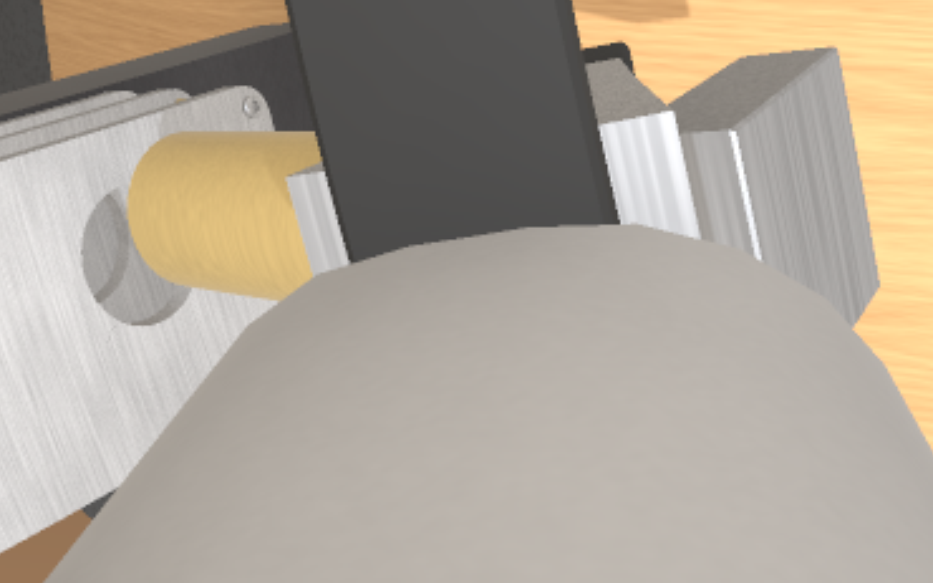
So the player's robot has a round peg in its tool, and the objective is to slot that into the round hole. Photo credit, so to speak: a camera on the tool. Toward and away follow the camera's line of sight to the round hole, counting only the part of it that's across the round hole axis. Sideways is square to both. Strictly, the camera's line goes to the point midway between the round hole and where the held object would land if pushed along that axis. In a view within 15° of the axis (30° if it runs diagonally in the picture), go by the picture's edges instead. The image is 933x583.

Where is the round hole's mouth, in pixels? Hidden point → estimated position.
(141, 254)

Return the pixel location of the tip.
(185, 208)

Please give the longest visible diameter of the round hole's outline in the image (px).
143 px

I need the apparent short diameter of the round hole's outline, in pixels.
116 px

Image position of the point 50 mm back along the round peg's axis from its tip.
(359, 220)

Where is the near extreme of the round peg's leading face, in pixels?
(130, 200)

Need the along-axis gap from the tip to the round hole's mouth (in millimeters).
22.4 mm

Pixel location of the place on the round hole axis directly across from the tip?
(202, 263)

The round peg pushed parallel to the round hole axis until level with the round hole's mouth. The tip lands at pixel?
(125, 202)

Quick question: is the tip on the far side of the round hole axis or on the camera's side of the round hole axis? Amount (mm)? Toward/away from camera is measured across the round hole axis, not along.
camera's side, 5.2 mm

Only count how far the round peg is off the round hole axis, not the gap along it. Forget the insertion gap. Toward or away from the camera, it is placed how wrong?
Too much toward the camera
